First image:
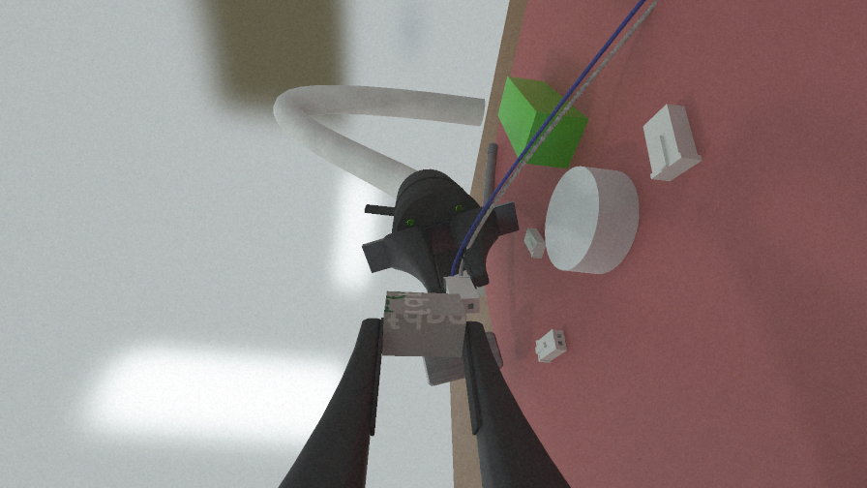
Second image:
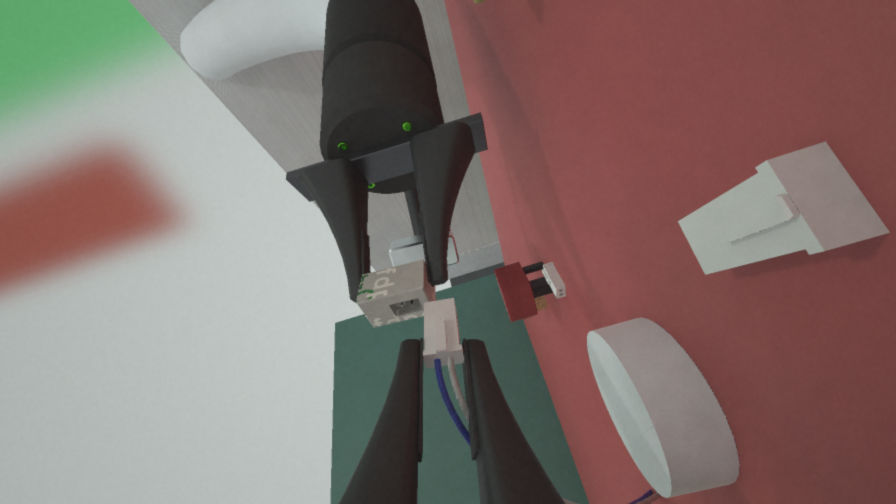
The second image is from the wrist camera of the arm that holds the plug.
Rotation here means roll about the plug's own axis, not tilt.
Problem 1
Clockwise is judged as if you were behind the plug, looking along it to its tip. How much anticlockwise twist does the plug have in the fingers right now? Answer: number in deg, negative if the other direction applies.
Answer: 13.5

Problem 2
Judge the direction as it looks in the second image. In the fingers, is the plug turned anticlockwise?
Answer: Yes

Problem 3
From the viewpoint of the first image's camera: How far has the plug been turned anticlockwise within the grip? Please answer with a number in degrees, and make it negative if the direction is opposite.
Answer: -13.5
